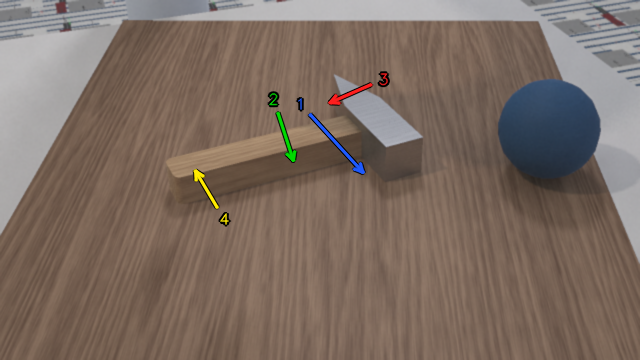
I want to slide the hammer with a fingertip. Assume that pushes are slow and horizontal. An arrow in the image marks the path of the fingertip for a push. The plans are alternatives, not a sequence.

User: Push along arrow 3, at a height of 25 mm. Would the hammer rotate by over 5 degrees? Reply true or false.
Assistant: true

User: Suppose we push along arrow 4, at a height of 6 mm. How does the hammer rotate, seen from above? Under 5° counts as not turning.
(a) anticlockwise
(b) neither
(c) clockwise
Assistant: c

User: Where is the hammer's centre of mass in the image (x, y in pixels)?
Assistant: (365, 131)
